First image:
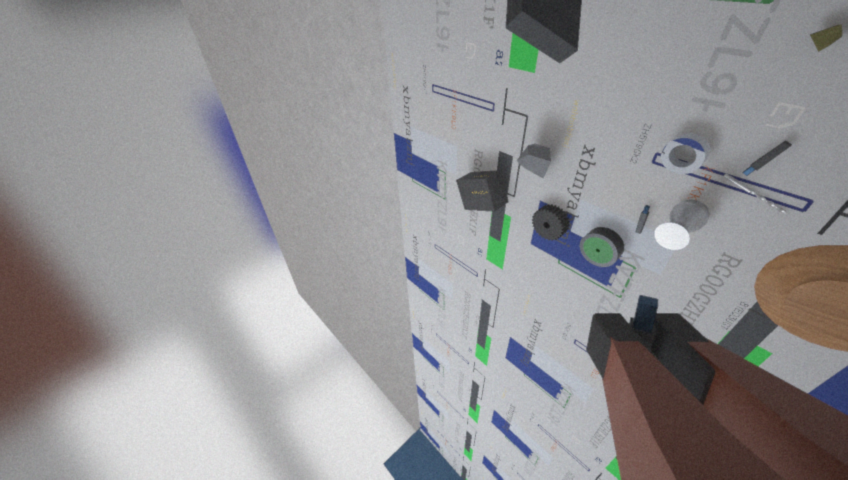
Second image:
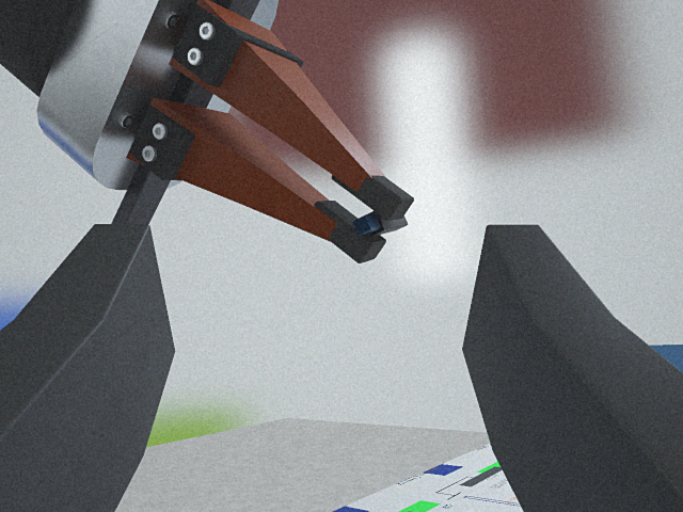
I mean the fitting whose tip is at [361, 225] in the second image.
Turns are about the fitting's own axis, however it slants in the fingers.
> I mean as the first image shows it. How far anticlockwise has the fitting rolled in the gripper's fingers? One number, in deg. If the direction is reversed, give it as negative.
-30

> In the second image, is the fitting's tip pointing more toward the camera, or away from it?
Toward
